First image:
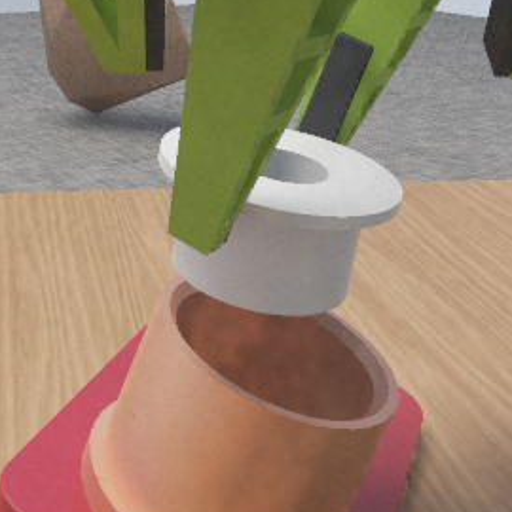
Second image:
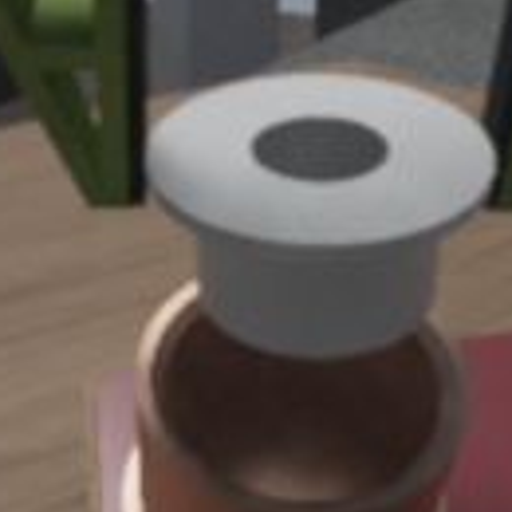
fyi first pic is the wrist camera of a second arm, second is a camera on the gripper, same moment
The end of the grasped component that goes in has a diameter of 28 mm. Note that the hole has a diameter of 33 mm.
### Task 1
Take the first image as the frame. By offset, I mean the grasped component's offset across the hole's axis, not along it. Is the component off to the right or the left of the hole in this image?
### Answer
The left
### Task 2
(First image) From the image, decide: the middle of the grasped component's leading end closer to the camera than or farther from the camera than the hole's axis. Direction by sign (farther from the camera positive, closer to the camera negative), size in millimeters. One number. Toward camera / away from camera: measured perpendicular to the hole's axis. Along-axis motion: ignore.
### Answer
2.6
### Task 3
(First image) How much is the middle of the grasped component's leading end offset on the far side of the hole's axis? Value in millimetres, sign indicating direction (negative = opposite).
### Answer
2.6
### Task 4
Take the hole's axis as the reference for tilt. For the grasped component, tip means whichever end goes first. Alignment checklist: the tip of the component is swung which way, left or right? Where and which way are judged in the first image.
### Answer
right
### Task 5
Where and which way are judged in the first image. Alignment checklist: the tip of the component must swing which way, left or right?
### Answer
left
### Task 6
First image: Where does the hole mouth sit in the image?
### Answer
(279, 341)
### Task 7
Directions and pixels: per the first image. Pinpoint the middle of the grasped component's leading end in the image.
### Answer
(259, 270)
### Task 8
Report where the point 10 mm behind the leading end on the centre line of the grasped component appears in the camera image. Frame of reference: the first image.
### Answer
(271, 211)
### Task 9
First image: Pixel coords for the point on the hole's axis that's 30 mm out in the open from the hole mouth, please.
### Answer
(353, 170)
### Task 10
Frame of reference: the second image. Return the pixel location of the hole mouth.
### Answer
(305, 374)
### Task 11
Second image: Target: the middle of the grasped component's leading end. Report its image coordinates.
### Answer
(316, 281)
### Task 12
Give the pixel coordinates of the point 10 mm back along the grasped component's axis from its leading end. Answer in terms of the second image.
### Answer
(318, 208)
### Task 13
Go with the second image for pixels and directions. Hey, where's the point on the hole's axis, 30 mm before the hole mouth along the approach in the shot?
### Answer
(334, 178)
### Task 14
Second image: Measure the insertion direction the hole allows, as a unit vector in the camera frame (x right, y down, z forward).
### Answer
[-0.03, 0.80, 0.60]
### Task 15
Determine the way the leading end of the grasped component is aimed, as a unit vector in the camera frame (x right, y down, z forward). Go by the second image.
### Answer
[0.04, 0.89, 0.45]
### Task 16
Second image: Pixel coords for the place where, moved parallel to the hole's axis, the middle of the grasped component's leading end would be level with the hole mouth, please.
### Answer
(310, 327)
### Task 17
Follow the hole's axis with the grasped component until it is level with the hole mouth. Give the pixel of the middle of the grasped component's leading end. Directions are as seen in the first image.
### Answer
(240, 314)
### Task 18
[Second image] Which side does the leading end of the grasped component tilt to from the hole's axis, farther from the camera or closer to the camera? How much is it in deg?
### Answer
9 degrees closer
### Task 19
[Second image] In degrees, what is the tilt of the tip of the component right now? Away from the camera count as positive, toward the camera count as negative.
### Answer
-9°
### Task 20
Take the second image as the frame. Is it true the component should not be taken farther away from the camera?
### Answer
Yes
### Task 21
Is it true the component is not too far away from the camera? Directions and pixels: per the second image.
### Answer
No
